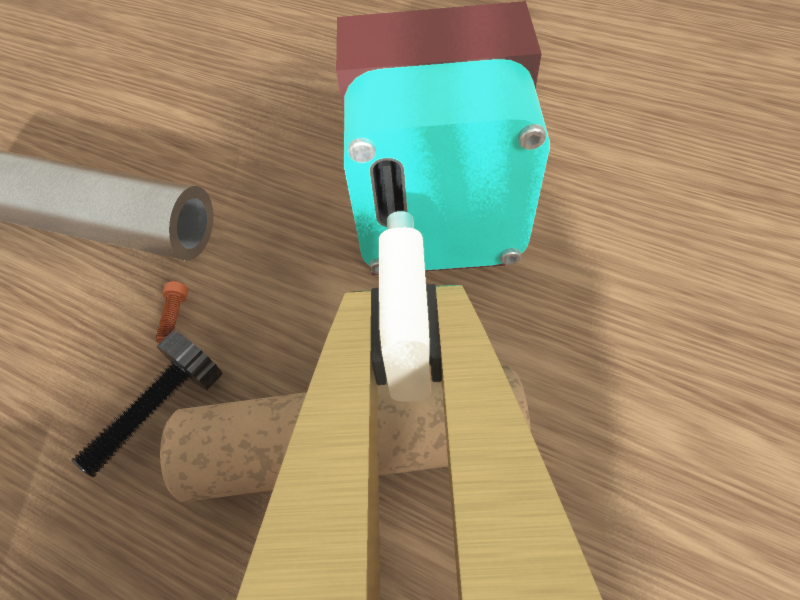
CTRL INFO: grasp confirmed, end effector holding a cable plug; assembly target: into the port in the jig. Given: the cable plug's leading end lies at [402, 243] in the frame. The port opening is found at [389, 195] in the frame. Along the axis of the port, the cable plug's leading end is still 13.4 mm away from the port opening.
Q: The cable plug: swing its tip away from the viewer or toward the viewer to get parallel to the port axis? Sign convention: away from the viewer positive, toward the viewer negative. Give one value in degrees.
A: -3
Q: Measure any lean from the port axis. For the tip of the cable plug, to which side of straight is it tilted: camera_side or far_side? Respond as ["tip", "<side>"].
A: ["tip", "far_side"]
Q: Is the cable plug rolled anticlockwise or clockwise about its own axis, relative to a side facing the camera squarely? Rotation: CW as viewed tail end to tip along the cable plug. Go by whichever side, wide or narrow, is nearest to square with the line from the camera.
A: Anticlockwise
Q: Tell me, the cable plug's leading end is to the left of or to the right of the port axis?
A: Right
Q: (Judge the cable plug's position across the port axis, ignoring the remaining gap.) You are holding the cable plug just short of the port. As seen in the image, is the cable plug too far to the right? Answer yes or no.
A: Yes
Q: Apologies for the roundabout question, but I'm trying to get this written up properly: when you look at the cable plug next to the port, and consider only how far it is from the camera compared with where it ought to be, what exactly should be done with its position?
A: Move it closer to the camera
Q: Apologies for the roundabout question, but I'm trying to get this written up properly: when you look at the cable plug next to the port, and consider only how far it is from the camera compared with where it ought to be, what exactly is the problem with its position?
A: It's too far from the camera
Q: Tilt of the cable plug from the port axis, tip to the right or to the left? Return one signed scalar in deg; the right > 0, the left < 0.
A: +1
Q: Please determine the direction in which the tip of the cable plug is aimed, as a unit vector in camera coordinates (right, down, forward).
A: [-0.03, -0.81, 0.58]
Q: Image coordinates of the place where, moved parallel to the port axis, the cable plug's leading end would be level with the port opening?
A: [400, 207]
